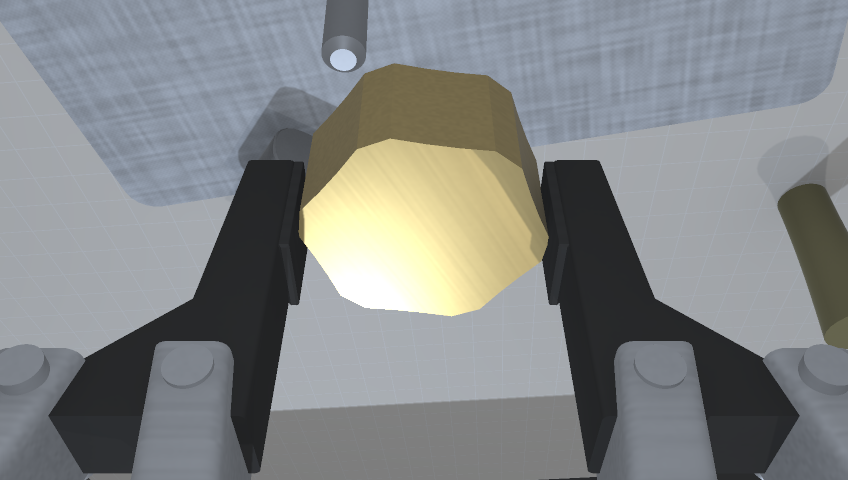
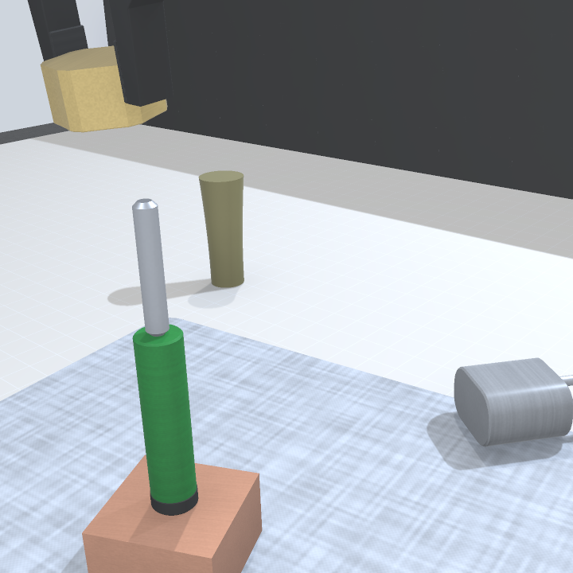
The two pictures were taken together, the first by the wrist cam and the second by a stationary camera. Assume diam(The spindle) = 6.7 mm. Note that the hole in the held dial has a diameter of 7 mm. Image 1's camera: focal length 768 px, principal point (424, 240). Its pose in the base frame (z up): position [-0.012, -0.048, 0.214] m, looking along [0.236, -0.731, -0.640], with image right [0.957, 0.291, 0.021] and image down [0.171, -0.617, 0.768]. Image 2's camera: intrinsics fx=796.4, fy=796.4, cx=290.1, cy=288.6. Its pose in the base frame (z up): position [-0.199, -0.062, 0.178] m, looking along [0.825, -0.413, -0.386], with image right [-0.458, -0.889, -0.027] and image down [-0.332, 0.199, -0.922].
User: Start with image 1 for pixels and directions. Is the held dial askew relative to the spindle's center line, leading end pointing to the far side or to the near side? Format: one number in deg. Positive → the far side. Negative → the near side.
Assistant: 6
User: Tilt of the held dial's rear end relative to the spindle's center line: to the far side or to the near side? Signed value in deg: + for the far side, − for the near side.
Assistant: -6
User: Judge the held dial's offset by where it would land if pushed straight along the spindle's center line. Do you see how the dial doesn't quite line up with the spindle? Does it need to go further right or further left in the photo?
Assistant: It needs to go further left.
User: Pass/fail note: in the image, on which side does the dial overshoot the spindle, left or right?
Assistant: Right
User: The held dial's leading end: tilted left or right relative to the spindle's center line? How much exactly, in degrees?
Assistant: 2° right
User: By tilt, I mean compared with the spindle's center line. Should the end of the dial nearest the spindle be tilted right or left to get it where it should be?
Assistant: left
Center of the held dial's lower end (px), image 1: (424, 157)
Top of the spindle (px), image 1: (343, 60)
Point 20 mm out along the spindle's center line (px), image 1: (336, 153)
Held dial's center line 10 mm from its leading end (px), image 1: (424, 207)
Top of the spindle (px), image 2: (144, 200)
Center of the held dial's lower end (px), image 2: (111, 115)
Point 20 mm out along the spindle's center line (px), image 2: (136, 124)
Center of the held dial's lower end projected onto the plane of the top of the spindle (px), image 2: (120, 192)
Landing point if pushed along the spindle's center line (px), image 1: (421, 59)
